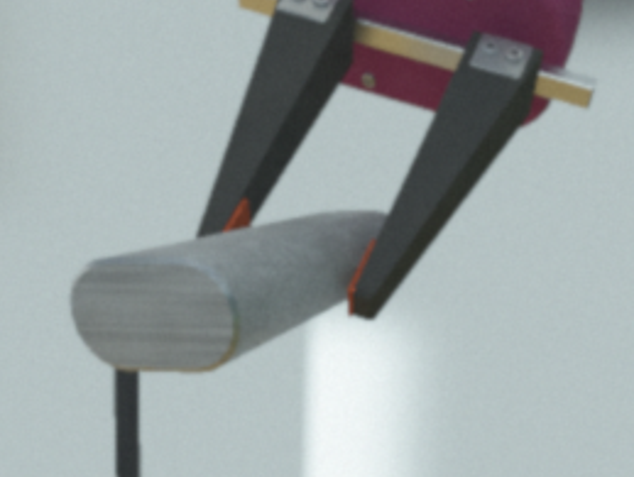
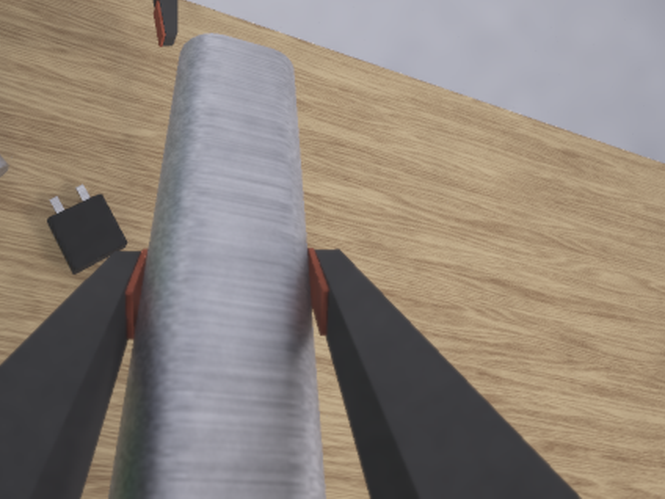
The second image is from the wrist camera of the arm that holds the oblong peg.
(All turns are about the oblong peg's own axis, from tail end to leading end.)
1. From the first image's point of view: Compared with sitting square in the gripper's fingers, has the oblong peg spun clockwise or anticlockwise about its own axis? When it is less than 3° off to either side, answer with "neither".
Anticlockwise

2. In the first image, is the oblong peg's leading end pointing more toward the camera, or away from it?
Toward

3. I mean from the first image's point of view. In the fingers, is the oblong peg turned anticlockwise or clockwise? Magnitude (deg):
16° anticlockwise

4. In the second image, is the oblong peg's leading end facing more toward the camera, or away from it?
Away
